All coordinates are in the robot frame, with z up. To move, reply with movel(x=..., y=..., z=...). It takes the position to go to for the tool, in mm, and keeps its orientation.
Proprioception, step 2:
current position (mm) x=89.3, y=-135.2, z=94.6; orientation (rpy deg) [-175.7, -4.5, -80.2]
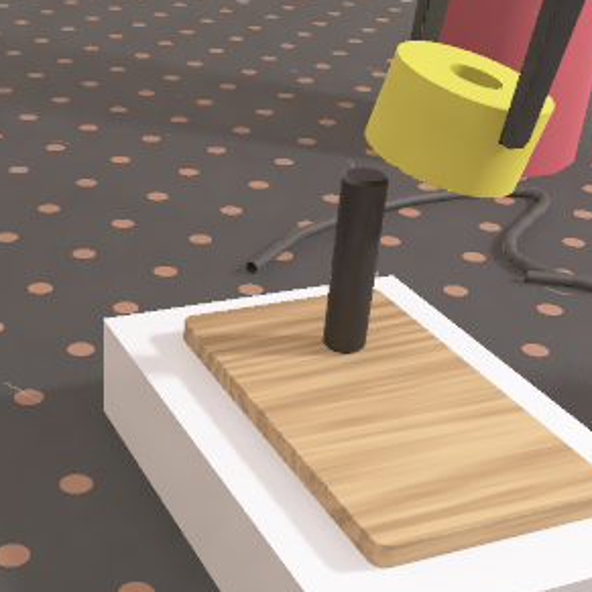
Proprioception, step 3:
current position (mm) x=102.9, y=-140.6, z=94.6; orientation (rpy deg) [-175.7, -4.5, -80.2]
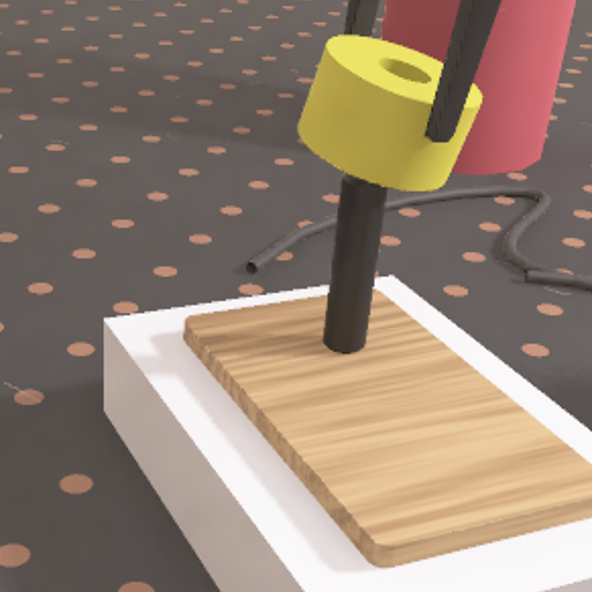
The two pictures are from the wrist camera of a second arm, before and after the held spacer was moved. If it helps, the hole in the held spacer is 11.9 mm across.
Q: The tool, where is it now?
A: x=102.9, y=-140.6, z=94.6

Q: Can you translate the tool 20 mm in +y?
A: movel(x=102.9, y=-120.6, z=94.6)
